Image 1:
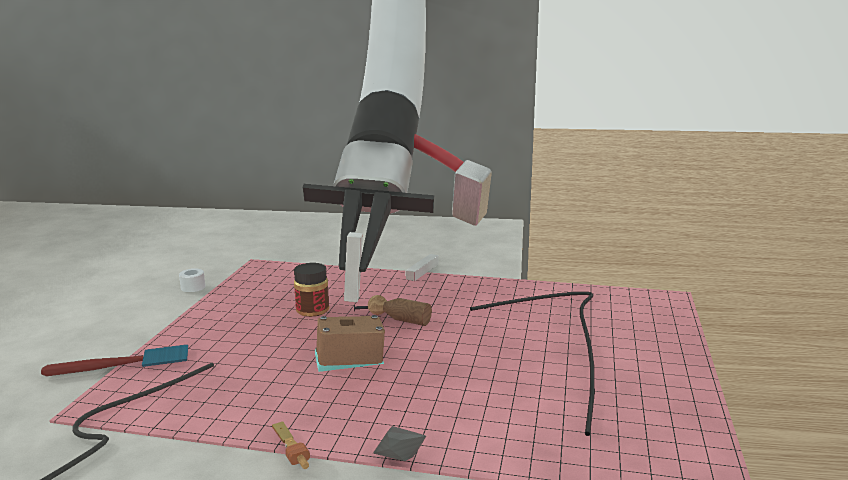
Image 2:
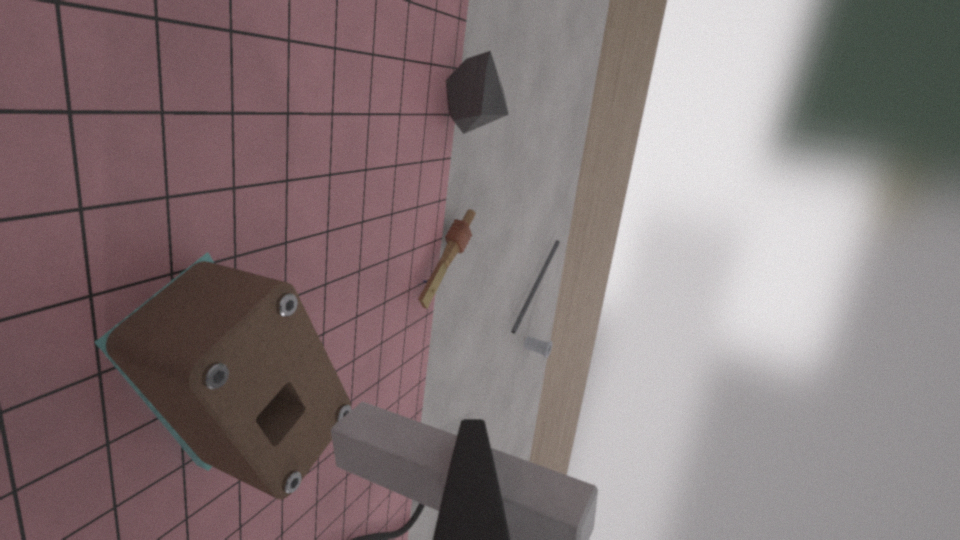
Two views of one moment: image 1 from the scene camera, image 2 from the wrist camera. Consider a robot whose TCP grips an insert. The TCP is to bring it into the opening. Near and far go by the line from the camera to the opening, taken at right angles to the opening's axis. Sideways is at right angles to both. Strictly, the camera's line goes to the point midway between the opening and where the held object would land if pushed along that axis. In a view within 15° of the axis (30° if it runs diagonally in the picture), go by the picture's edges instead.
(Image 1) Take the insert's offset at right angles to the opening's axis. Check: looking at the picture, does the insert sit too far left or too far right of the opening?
Too far right

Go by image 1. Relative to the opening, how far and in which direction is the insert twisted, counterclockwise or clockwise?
It's twisted 17.8° clockwise.

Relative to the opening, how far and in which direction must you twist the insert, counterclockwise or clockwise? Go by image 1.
Twist it 17.8° counterclockwise.

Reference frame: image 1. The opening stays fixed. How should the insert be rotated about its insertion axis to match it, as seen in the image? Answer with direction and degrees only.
counterclockwise 17.8 degrees
